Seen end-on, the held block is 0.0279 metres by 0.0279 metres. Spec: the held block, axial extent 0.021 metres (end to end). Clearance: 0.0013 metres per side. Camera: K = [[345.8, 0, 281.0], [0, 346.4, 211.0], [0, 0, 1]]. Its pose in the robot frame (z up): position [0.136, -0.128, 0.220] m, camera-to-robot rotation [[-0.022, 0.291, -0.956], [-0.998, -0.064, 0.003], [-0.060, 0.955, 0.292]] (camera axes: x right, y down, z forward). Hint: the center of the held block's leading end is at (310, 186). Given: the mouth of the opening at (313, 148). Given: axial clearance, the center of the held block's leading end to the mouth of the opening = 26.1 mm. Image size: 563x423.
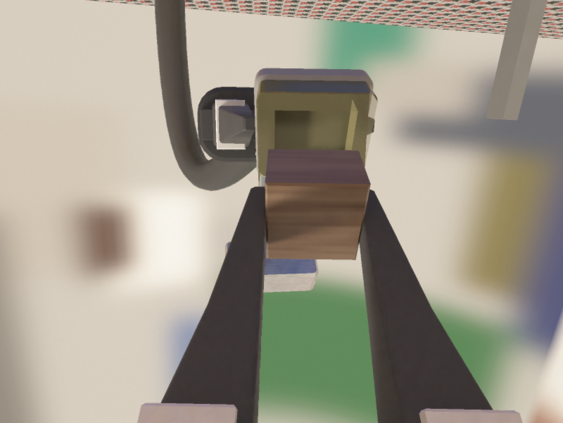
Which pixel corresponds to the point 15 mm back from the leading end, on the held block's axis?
(313, 214)

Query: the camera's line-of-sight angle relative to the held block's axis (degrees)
33

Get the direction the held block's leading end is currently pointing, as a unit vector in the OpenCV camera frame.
[0.01, -0.60, 0.80]

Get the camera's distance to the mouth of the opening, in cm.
13.9 cm

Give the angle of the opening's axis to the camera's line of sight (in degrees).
29

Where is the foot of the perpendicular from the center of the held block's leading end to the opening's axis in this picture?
(319, 186)

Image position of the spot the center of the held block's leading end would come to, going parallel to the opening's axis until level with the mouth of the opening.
(305, 148)

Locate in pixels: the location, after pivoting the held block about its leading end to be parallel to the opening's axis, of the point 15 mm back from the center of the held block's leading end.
(314, 215)

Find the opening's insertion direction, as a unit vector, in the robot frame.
[-0.93, 0.05, -0.37]

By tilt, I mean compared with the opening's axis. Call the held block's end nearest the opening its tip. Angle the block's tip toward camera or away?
toward

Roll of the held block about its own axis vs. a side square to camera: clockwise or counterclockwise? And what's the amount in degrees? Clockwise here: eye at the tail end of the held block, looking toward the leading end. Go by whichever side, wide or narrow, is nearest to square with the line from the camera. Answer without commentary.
8° clockwise

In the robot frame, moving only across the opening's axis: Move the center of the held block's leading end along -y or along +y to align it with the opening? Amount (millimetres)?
3 mm -y
